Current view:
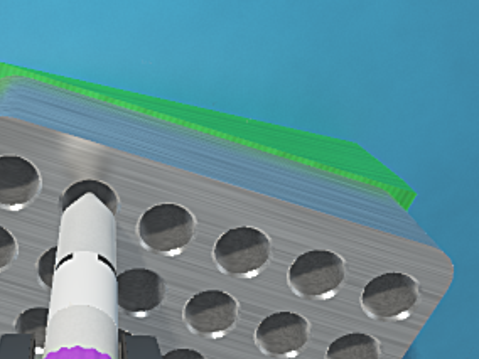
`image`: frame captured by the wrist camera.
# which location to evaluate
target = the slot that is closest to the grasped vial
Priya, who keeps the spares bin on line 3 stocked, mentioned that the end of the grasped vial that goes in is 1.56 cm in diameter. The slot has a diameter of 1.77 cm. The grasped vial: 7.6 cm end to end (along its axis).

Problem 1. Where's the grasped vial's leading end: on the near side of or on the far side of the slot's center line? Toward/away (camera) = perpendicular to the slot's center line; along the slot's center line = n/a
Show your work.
Tip at (89, 198), slot at (89, 206)
Gap along the axis ≈ 2.4 mm
Pushed straight in, it lands at (89, 194)
Its miss has a component of 11.9 px to the near side
Scale that way ≈ 2.79 px/mm
Offset = 11.9 / 2.79 = 4.3 mm
Answer: Near side
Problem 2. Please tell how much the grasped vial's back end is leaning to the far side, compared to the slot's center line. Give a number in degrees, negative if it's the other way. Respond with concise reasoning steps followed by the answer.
Tip at (89, 198)
50 mm back along its center line: (83, 313)
If it were straight, that would be at (91, 315)
The difference has a component of 2.0 px to the near side
At about 3.54 px/mm, that's 2.0 / 3.54 = 0.6 mm
Its back end leans asin(0.6 / 50) = 1° that way, so its tip points to the far side
Answer: -1
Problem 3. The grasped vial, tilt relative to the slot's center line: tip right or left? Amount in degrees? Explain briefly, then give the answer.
Tip at (89, 198)
50 mm back along its center line: (83, 313)
If it were straight, that would be at (91, 315)
The difference has a component of 8.0 px left
At about 4.38 px/mm, that's 8.0 / 4.38 = 1.8 mm
Its back end leans asin(1.8 / 50) = 2° that way, so its tip points right
Answer: 2° right
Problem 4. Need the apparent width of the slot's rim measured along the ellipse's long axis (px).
56
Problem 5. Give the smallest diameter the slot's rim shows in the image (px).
48
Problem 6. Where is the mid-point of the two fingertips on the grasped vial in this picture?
(78, 341)
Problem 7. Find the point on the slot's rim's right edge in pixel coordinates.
(117, 206)
